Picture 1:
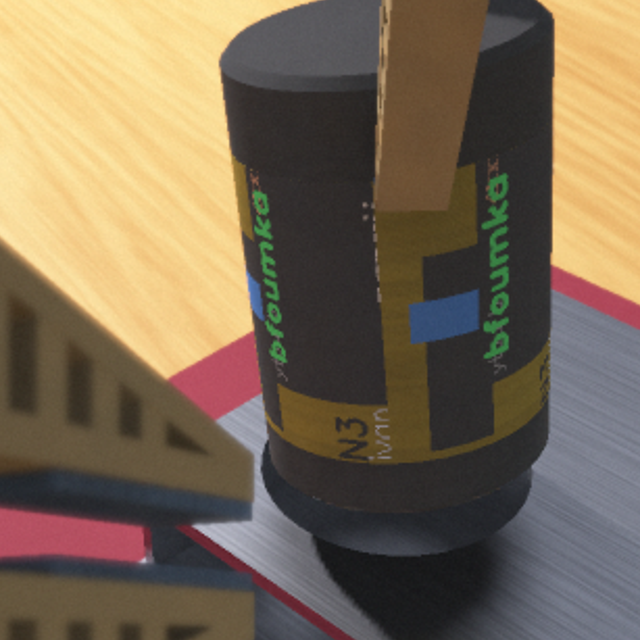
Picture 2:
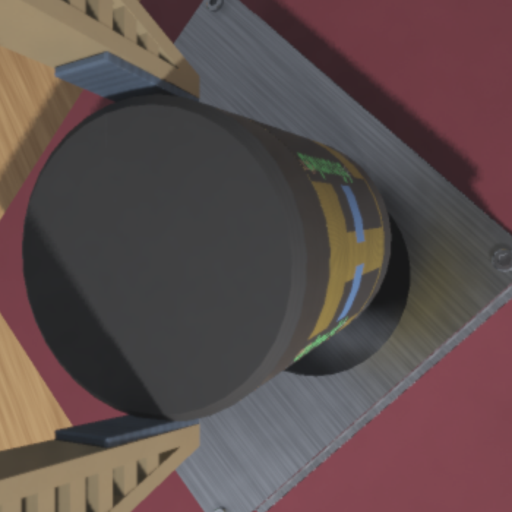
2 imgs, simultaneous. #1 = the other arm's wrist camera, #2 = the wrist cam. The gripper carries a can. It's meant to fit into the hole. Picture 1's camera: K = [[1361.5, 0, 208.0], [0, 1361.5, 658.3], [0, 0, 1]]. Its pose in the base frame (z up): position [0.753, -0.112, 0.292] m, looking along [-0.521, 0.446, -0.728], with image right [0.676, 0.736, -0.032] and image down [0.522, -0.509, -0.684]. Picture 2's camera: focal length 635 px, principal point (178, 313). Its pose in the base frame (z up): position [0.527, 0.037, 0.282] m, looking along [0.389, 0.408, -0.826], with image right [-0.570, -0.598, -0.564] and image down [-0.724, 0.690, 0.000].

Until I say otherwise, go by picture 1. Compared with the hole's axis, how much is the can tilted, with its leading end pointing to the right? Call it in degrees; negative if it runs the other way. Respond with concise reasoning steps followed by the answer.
Leading end at (407, 442)
50 mm back along its center line: (394, 225)
If it were straight, that would be at (426, 239)
The difference has a component of 33.2 px to the left
At about 5.07 px/mm, that's 33.2 / 5.07 = 6.5 mm
Its tail end leans asin(6.5 / 50) = 7° that way, so its leading end points to the right
Answer: +7
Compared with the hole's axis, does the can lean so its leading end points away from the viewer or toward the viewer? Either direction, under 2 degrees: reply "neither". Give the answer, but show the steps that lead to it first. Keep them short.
If it were straight, the can would be seen about 52° from end-on
It's seen about 60° from end-on
Its tail end leans 60 - 52 = 8° away from the viewer, so its leading end points toward the viewer
Answer: toward
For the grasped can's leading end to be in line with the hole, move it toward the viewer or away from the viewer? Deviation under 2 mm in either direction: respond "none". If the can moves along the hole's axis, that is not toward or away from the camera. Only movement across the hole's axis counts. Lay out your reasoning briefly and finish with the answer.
Picture 1: leading end at (407, 442), hole at (395, 464)
Picture 2: leading end at (288, 242), hole at (309, 278)
Let g be the gap along the axis, d the offset away from picture 1's camera, and s the offset to the right in picture 1
s ≈ 2.3 mm
In picture 1 it looks 5.0 mm out along the axis: 0.78 g + 0.62 d = 5.0
In picture 2 it looks -10.1 mm across the axis (down is positive): 1.0 d + 0.01 s = -10.1
Solving: g = 14.5 mm, d = -10.1 mm
Answer: away
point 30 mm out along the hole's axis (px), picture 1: (404, 357)
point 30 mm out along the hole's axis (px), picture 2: (268, 273)
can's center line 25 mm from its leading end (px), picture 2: (259, 247)
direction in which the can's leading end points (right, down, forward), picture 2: [0.46, -0.14, 0.88]
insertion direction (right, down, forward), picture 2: [0.56, 0.00, 0.83]
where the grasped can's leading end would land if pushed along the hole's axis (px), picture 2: (306, 246)
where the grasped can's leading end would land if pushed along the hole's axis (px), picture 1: (402, 492)
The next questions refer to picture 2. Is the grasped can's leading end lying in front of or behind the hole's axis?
behind
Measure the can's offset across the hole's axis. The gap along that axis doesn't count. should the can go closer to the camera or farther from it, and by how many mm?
closer to the camera, 2.9 mm
